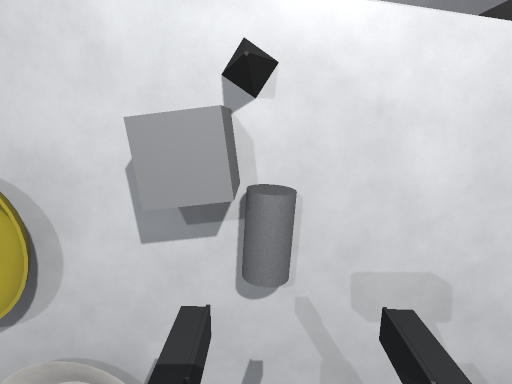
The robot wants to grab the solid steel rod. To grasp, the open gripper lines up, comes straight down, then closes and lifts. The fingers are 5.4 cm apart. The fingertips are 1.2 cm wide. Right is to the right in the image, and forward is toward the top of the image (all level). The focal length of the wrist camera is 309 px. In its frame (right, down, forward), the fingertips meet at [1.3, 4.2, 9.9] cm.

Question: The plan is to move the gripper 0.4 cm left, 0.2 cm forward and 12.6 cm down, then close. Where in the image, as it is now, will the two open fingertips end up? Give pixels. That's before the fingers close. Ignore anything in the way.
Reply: [234, 207] and [309, 208]

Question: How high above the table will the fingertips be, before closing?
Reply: 3.1 cm

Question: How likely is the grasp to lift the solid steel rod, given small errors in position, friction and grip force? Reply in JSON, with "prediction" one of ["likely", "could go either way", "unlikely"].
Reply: {"prediction": "unlikely"}
